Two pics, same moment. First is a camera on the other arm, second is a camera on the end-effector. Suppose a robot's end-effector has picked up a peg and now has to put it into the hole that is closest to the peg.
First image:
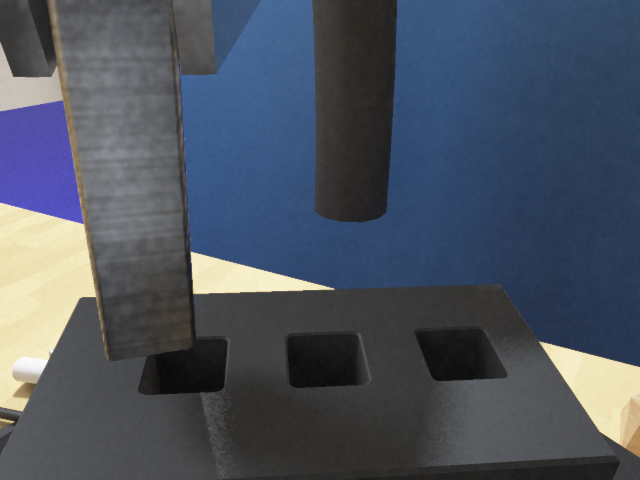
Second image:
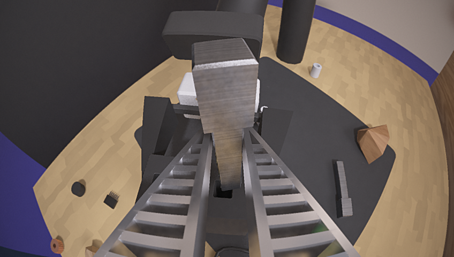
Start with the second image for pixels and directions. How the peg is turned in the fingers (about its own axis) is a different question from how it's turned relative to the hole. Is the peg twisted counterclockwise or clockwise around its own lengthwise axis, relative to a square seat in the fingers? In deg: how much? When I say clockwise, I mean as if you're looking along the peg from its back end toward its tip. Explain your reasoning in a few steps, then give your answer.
Across its tip, its midline runs from (221, 182) to (238, 179)
Square in the fingers, that would run from (221, 181) to (238, 181)
So it's rolled about 9° counterclockwise
So: 9° counterclockwise
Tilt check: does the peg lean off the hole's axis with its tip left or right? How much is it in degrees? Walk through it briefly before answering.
Tip at (229, 181)
50 mm back along its center line: (226, 133)
If it were straight, that would be at (231, 133)
The difference has a component of 4.6 px left
At about 2.29 px/mm, that's 4.6 / 2.29 = 2.0 mm
Its back end leans asin(2.0 / 50) = 2° that way, so its tip points right
So: 2° right
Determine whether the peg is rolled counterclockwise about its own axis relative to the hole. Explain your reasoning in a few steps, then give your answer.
Across its tip, its midline runs from (221, 182) to (238, 179)
Matched to the hole, that would run from (221, 180) to (238, 181)
So it's rolled about 13° counterclockwise
So: Yes
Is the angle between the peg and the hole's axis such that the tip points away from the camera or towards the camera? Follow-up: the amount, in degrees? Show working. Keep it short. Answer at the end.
If it were straight, the peg would be seen about 24° from end-on
It's seen about 24° from end-on
Its back end leans 24 - 24 = 0°
So: 0°
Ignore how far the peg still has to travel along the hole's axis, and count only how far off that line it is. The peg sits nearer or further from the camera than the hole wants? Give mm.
Further, 1.9 mm.
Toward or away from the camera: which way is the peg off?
Away from the camera
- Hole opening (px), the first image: (186, 363)
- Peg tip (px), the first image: (150, 330)
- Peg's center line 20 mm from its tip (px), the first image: (137, 214)
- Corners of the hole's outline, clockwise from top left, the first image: (153, 339), (228, 336), (223, 389), (139, 393)
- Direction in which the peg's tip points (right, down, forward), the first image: [-0.06, 0.87, 0.49]
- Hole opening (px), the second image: (223, 188)
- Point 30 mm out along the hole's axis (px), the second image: (222, 169)
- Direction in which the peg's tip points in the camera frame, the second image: [0.04, 0.65, 0.76]
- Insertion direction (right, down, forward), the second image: [0.00, 0.65, 0.76]
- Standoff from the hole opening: 9.0 mm
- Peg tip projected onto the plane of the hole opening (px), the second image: (229, 186)
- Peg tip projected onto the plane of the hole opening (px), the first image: (157, 374)
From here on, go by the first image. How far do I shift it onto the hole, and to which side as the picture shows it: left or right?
4.8 mm to the right
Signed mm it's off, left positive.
4.8 mm
